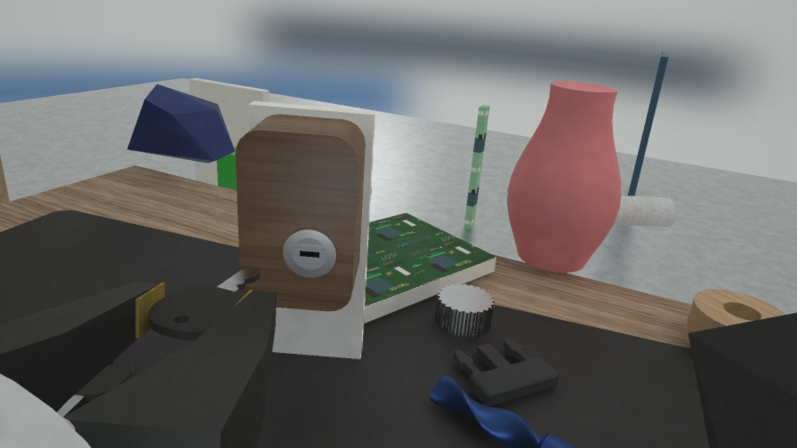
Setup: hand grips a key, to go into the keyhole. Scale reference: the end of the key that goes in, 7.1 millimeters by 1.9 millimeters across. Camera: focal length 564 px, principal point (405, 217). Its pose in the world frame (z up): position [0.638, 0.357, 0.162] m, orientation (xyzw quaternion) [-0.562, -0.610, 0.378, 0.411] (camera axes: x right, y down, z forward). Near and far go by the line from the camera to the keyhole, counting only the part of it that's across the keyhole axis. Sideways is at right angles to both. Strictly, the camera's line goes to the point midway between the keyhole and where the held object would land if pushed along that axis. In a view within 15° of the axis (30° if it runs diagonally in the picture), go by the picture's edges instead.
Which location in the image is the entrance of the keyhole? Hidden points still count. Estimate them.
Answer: (309, 254)
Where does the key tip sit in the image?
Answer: (255, 270)
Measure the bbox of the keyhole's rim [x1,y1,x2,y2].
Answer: [299, 250, 319, 257]
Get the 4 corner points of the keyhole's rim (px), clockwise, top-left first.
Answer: (299, 250), (319, 252), (319, 257), (299, 256)
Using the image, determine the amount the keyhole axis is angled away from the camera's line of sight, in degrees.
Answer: 28°
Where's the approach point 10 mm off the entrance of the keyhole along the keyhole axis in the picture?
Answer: (304, 266)
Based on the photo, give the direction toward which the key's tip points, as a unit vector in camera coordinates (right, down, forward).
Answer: [0.31, -0.31, 0.90]
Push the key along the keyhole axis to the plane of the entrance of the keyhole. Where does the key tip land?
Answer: (266, 252)
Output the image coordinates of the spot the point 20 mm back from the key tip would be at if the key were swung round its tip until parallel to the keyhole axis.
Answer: (238, 299)
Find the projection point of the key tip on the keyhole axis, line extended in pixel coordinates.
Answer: (301, 272)
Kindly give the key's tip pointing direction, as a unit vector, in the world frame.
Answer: [-0.96, 0.29, -0.03]
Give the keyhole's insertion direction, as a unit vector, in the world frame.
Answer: [-1.00, 0.00, 0.00]
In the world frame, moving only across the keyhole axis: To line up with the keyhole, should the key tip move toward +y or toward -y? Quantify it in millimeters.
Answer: +y, 15.9 mm
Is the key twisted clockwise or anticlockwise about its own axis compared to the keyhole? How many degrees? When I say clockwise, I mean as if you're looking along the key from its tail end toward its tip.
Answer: 0°
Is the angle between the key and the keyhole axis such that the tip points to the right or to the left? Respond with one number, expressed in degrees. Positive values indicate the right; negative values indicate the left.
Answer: +16
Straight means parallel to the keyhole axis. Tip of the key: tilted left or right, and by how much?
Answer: Right by 16°
